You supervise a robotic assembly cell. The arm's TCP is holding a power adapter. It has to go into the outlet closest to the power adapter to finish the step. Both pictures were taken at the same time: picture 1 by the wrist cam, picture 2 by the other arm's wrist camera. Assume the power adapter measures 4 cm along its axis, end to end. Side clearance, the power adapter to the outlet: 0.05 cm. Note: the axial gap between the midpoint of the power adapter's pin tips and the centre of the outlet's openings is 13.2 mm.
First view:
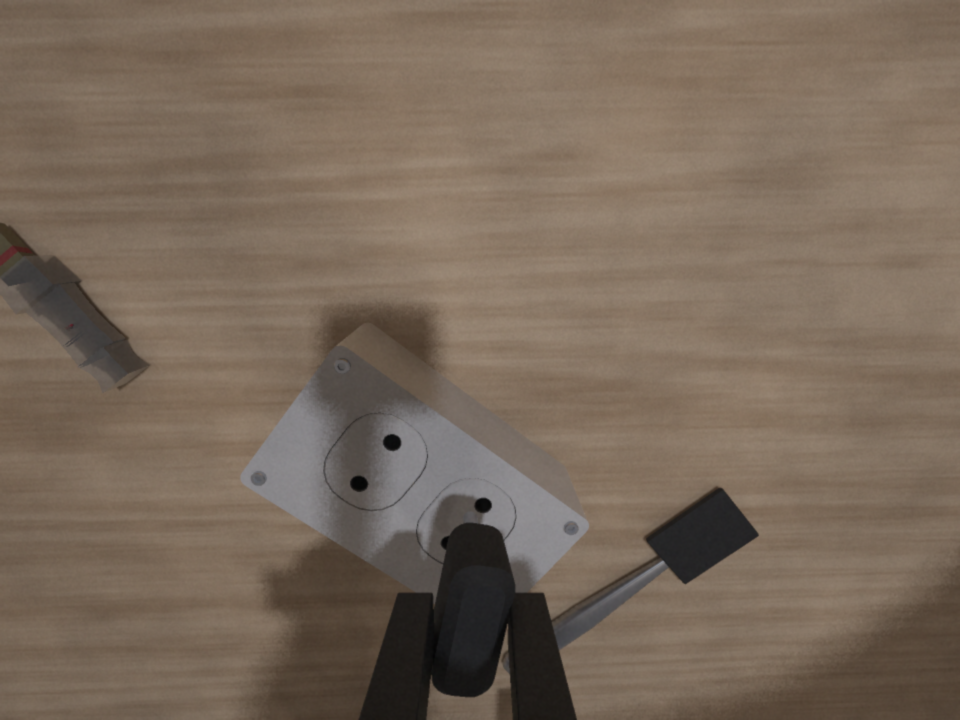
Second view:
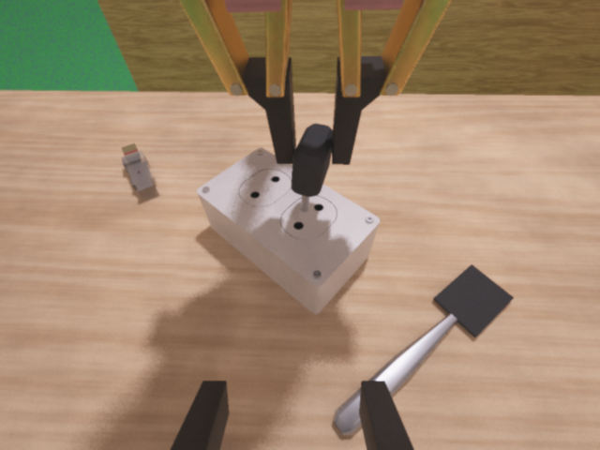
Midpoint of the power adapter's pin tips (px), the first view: [464, 544]
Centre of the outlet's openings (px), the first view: [466, 524]
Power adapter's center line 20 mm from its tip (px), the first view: [468, 586]
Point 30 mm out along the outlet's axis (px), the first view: [465, 589]
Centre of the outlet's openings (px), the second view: [308, 216]
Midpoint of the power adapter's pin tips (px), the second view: [308, 199]
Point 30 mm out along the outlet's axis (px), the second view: [309, 180]
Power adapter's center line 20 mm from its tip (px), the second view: [311, 171]
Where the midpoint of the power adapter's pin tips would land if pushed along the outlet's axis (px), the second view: [308, 213]
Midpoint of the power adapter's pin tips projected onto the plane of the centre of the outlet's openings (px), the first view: [464, 519]

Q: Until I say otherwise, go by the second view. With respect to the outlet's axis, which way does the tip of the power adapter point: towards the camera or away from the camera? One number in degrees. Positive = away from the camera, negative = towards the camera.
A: -5

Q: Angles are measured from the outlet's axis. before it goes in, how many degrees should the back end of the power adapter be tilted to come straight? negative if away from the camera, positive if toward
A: +5°

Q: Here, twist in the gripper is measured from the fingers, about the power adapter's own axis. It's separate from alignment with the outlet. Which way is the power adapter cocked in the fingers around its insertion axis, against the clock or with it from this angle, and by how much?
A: With the clock, 12°

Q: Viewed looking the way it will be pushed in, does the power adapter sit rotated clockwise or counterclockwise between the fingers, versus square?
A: clockwise

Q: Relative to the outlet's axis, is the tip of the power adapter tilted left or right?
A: Left

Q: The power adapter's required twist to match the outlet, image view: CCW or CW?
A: CW

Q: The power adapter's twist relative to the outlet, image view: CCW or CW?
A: CCW

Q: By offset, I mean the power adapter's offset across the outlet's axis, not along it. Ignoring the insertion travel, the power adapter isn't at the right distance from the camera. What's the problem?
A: It's too far from the camera.

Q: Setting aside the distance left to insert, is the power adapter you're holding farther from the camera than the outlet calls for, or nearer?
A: Farther

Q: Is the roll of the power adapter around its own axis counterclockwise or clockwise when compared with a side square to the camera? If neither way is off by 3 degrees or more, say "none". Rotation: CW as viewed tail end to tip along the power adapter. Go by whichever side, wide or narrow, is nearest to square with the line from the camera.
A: Clockwise

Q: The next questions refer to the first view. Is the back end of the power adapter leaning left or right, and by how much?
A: Right, 4°
